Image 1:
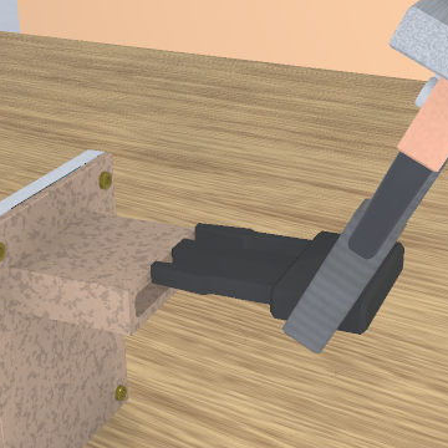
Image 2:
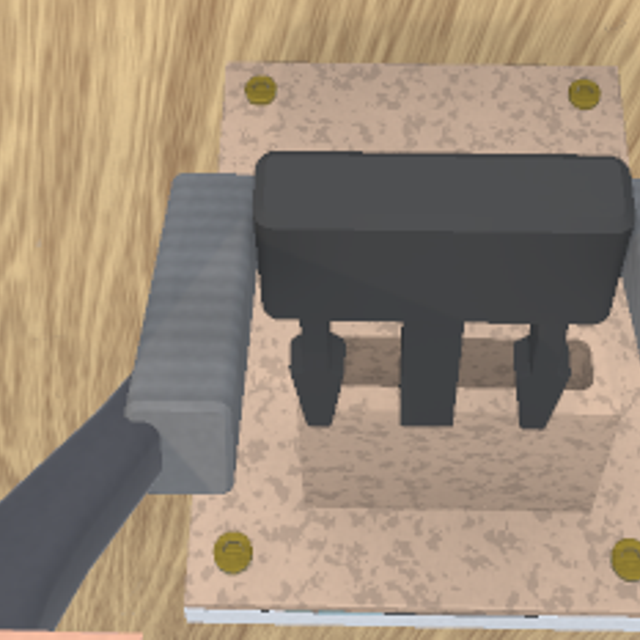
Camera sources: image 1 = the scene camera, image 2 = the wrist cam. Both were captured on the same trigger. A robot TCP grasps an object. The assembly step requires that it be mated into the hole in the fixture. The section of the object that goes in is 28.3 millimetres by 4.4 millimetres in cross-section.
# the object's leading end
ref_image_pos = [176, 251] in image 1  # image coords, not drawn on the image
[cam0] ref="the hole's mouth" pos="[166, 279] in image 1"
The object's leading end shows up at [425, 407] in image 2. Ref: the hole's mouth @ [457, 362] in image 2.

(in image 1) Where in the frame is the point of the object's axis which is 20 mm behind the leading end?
[259, 265]

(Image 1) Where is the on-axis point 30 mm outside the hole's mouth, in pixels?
[292, 302]

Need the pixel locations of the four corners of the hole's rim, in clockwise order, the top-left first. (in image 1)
[134, 296], [193, 243], [193, 264], [136, 319]

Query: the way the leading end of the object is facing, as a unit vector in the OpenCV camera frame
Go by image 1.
[-0.90, -0.15, 0.42]

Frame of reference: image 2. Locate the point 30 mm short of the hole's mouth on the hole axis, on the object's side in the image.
[472, 232]

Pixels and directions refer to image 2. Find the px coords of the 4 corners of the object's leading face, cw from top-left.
[307, 385], [543, 389], [546, 430], [305, 426]

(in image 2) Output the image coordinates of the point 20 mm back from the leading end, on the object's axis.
[431, 327]

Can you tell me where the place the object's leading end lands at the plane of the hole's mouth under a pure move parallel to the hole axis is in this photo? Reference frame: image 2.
[425, 411]

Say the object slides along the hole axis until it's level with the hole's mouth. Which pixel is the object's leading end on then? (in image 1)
[172, 250]

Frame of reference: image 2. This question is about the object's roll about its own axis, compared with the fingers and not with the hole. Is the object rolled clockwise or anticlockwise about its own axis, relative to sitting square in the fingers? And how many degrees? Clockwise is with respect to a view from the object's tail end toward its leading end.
0°

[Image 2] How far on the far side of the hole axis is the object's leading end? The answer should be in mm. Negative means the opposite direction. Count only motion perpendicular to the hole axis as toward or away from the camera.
-5.9

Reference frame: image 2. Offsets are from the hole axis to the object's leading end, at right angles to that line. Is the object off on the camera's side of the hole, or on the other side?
the camera's side

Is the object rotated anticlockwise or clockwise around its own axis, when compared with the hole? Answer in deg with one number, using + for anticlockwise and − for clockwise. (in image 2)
0
